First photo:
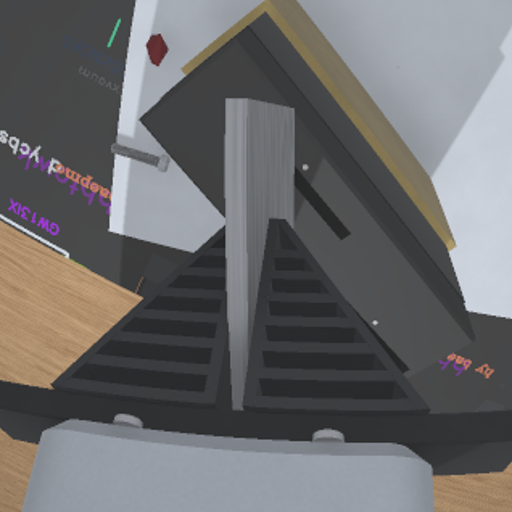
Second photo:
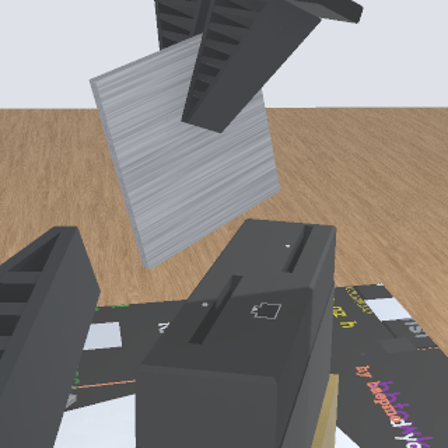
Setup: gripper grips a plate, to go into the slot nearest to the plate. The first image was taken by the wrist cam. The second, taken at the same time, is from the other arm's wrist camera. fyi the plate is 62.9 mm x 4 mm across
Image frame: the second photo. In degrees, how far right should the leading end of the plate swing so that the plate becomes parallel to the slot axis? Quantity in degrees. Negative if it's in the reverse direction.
-12

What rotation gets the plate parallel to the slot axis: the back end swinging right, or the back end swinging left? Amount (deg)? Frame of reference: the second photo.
12° right

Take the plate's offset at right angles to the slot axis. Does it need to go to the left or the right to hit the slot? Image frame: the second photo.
right

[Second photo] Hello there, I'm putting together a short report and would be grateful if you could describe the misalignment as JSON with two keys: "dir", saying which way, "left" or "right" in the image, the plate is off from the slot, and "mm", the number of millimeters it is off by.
{"dir": "left", "mm": 1.4}

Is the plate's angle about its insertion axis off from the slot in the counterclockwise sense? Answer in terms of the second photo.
No.

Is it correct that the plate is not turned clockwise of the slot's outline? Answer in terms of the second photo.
No

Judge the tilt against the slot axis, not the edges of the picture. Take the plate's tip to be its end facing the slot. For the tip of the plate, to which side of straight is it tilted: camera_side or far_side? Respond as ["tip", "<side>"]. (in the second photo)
["tip", "far_side"]

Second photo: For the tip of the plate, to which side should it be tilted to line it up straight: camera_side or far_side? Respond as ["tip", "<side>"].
["tip", "camera_side"]
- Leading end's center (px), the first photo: x=287, y=211
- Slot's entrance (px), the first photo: x=293, y=174
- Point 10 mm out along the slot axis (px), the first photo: x=291, y=185
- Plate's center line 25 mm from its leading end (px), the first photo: x=275, y=225
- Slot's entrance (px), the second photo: x=218, y=306
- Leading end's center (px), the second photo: x=215, y=226
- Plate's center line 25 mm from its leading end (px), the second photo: x=202, y=168
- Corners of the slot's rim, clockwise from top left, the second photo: x=232, y=275, x=243, y=276, x=201, y=344, x=187, y=343
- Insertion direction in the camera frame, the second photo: [-0.06, 0.97, 0.25]
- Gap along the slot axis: 32.7 mm
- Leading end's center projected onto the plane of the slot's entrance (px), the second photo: x=214, y=307
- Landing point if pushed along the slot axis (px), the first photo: x=295, y=171
